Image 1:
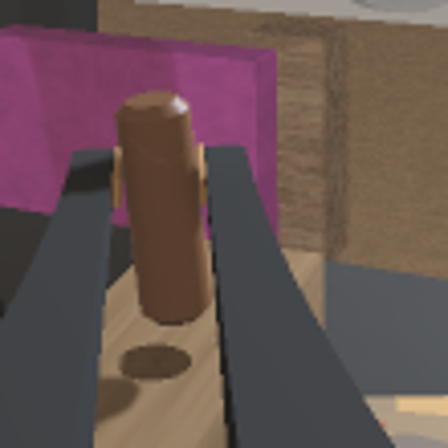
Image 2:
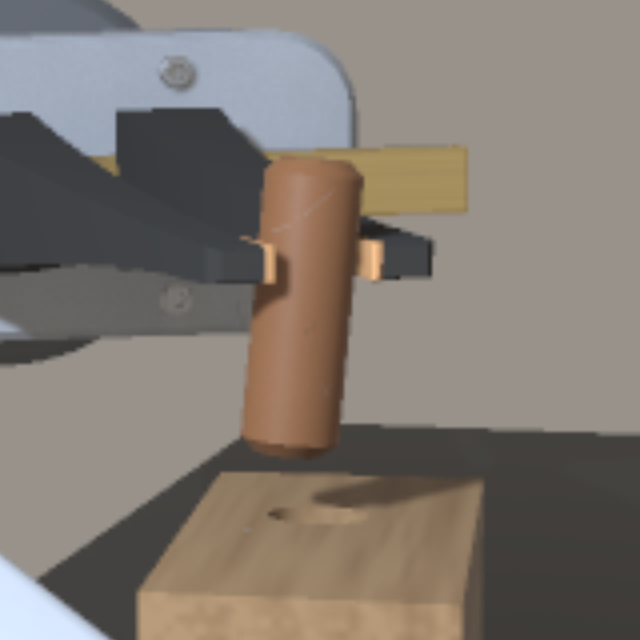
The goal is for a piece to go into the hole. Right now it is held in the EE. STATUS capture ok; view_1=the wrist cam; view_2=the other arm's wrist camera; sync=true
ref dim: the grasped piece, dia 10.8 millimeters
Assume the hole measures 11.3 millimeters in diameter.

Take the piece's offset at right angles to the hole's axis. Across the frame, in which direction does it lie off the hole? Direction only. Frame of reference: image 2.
left
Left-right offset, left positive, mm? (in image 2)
3.4 mm
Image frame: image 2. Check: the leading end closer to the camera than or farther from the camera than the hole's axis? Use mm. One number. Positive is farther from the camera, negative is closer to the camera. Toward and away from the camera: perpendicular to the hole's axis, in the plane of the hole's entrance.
-1.5
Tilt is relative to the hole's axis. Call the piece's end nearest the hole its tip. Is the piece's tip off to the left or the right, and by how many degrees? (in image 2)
The left, 5.0°
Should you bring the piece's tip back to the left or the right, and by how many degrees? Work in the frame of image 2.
The right, 5.0°
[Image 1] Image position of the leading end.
(177, 314)
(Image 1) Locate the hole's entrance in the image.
(153, 362)
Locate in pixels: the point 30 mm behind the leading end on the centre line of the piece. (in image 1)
(153, 121)
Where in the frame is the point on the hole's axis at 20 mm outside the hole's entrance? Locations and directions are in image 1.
(149, 235)
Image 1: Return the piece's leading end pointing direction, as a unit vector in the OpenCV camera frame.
[0.11, 0.97, 0.21]
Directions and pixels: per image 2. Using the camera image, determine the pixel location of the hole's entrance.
(319, 515)
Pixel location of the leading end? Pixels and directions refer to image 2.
(288, 453)
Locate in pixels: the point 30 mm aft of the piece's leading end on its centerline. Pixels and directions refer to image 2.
(312, 189)
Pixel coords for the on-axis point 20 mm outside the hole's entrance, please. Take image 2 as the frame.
(319, 340)
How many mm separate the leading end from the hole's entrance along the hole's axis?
7.3 mm
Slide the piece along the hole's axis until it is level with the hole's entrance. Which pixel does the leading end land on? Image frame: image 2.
(288, 516)
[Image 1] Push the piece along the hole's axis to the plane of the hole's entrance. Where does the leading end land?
(178, 359)
